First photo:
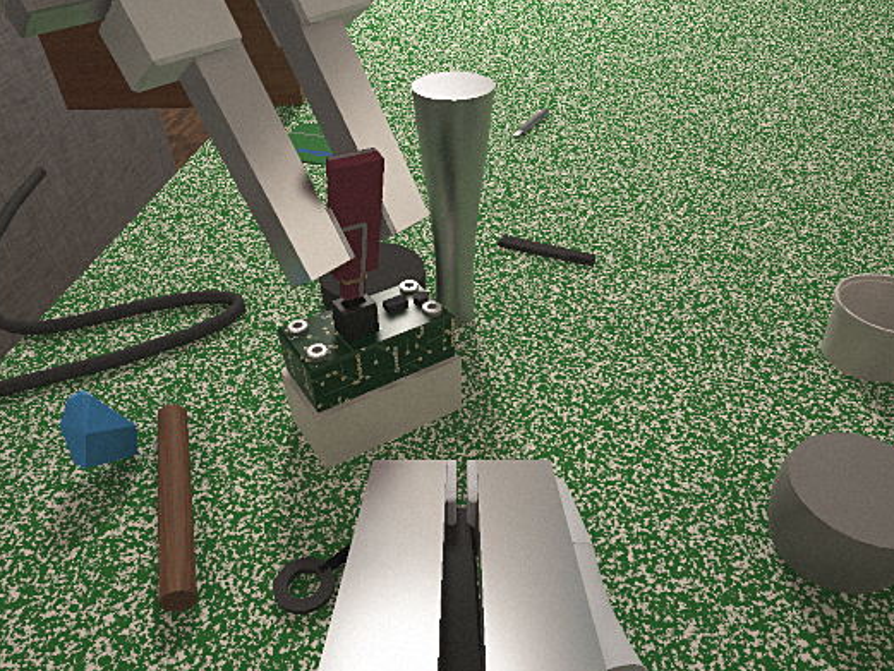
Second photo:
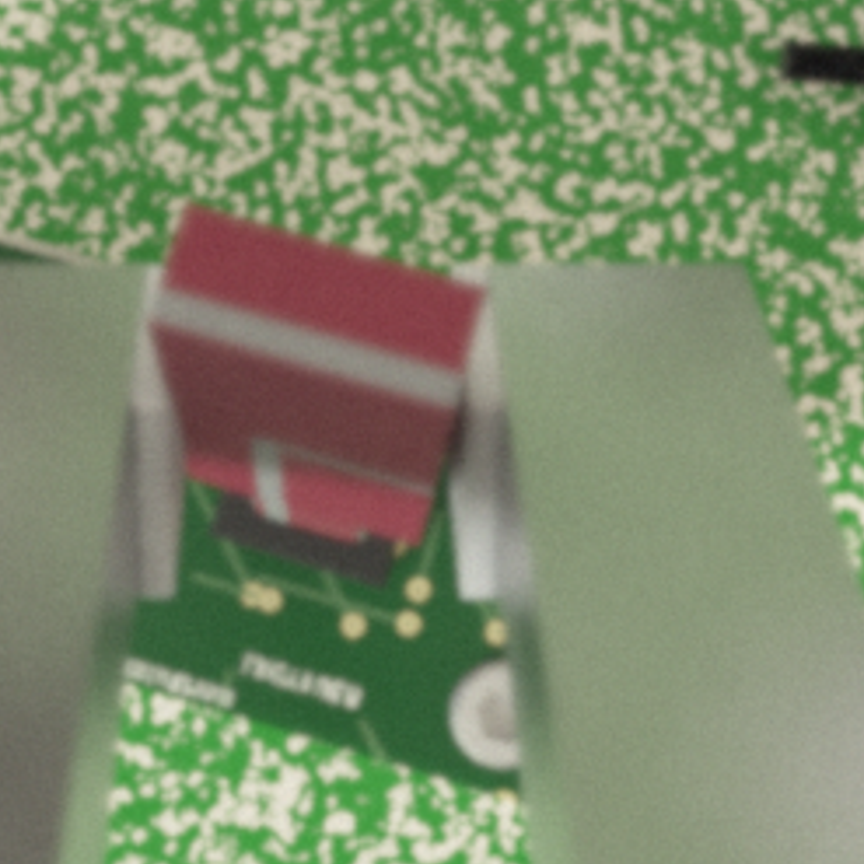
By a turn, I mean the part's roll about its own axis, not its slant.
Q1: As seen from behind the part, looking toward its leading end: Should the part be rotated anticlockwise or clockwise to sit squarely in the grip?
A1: anticlockwise

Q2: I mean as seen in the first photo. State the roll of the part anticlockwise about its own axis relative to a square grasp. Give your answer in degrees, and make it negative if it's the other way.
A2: -16
